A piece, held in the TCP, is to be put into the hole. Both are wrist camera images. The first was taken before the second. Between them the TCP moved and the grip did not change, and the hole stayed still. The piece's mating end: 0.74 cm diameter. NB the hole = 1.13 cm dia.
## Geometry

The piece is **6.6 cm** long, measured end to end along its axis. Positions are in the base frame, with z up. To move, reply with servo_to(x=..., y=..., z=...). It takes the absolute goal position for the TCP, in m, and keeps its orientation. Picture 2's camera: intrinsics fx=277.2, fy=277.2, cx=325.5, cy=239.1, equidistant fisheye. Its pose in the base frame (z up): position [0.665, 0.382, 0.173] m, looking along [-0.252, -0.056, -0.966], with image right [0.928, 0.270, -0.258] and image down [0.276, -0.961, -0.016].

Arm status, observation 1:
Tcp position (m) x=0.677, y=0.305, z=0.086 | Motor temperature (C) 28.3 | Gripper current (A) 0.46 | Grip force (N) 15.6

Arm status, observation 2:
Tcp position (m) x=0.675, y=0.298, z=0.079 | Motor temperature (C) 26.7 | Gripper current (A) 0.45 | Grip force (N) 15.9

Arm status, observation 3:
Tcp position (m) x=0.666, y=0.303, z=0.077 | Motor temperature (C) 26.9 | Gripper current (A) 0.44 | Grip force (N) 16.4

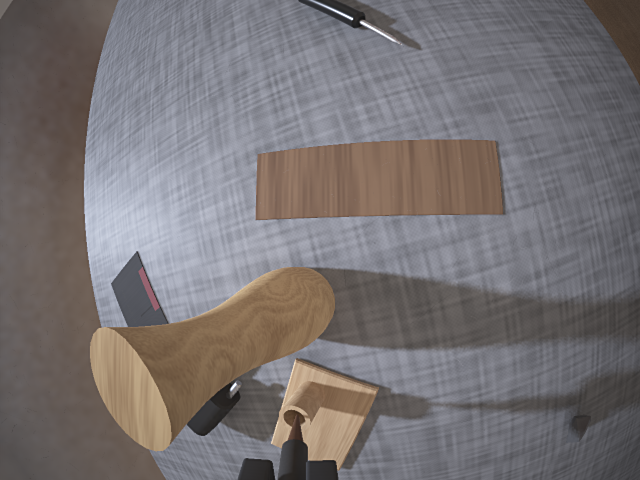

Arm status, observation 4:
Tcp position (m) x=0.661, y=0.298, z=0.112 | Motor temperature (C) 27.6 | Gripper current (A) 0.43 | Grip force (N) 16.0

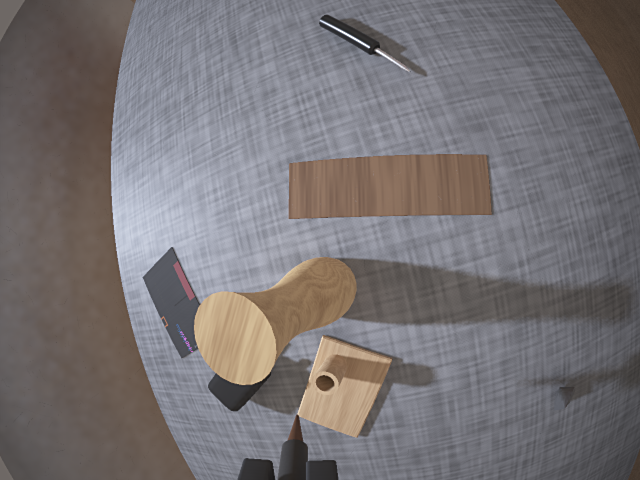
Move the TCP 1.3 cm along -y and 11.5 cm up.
servo_to(x=0.661, y=0.285, z=0.227)
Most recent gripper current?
0.43 A
